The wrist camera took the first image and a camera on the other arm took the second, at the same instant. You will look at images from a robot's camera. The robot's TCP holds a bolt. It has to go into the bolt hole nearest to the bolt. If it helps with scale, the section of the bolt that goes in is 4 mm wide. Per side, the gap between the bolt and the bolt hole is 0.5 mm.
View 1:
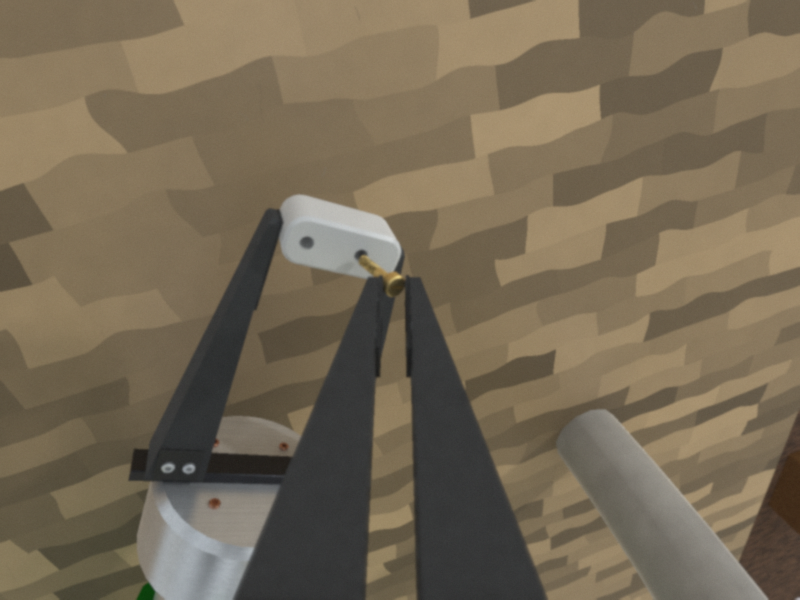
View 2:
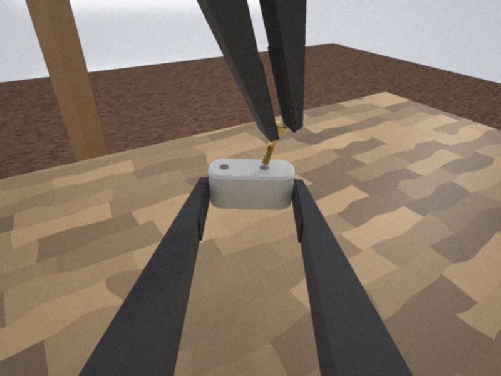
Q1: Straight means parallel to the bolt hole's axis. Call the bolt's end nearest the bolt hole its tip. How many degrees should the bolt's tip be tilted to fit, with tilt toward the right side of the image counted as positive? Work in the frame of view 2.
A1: 16°
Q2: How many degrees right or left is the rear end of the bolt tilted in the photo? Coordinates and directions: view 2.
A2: 16° right.
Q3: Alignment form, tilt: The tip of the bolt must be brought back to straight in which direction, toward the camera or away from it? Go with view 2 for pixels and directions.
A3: The tip must be brought back 8° away from the camera.
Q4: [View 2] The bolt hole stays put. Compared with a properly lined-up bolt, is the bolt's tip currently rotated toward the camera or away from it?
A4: The tip is rotated 8° toward the camera.
